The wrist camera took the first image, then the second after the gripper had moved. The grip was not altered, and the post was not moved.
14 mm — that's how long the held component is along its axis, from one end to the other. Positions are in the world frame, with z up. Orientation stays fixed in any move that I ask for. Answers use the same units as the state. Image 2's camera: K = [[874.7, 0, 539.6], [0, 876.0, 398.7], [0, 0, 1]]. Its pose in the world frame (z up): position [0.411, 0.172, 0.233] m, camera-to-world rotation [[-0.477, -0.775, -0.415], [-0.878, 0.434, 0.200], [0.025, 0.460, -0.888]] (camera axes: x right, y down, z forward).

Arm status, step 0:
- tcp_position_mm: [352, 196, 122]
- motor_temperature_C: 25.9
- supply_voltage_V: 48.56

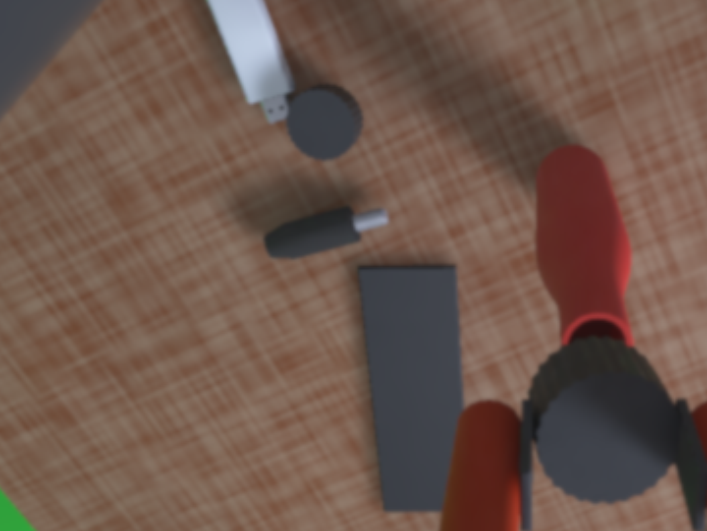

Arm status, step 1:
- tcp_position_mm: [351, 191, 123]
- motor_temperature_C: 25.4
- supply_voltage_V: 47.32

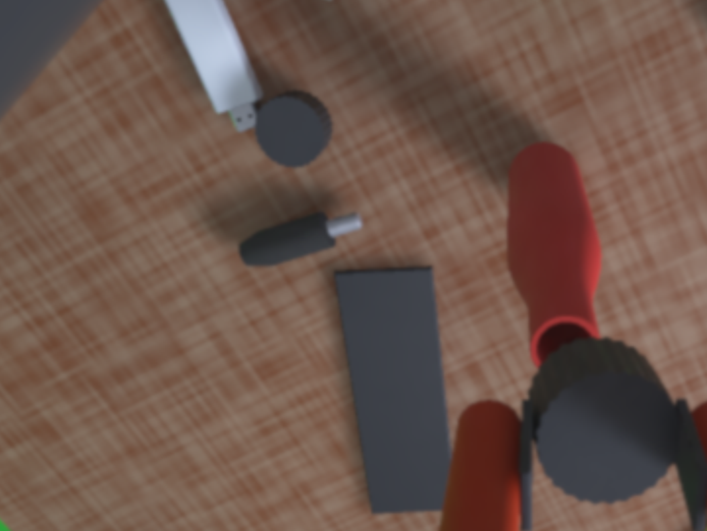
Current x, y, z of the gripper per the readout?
[351, 191, 123]
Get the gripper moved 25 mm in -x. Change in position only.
[-25, 0, 0]
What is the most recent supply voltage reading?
47.32 V
